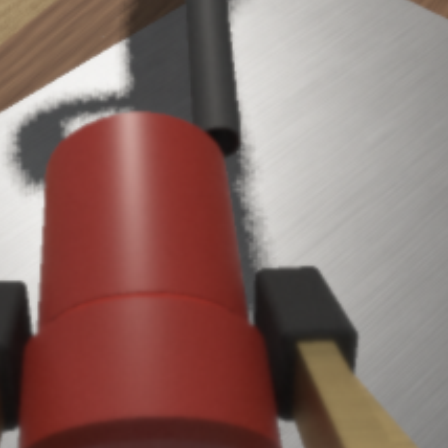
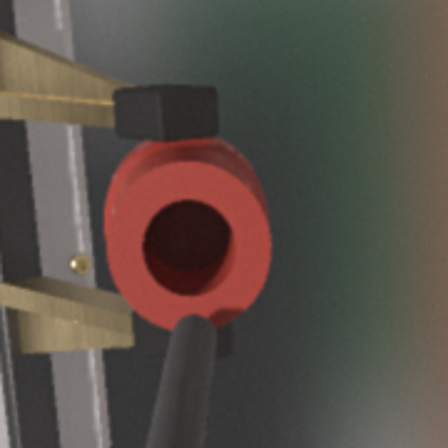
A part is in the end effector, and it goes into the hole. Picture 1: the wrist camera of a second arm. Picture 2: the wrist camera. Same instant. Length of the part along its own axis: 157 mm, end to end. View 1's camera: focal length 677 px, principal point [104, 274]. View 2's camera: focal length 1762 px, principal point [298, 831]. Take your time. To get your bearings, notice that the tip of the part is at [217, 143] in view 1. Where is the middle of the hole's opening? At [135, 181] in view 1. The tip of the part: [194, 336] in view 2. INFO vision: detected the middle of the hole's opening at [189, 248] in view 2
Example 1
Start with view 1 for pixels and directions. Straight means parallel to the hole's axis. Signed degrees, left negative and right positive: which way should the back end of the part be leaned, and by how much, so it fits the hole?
-3°
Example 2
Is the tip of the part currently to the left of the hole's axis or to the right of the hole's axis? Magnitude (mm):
14.0 mm right
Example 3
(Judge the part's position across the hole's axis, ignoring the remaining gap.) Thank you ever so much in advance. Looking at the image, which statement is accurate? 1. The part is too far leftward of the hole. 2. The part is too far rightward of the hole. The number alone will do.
2
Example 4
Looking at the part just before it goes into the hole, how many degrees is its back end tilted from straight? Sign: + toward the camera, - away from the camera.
+3°
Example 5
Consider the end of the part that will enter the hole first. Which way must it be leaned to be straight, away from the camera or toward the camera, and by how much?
Toward the camera, 3°
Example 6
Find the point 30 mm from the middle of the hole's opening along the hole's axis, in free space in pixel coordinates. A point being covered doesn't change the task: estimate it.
[129, 62]
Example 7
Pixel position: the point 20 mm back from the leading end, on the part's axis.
[211, 60]
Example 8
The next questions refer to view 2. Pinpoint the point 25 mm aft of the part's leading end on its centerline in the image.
[188, 372]
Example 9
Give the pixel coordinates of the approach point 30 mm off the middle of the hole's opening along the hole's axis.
[191, 275]
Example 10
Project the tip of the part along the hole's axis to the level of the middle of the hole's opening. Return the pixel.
[193, 329]
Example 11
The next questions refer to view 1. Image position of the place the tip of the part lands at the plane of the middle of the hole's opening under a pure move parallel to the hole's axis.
[222, 175]
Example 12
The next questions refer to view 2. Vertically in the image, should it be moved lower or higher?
Higher
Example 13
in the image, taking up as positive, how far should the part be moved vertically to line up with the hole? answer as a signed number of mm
+14.0 mm
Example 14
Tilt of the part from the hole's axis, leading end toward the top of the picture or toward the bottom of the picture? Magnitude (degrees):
2° up
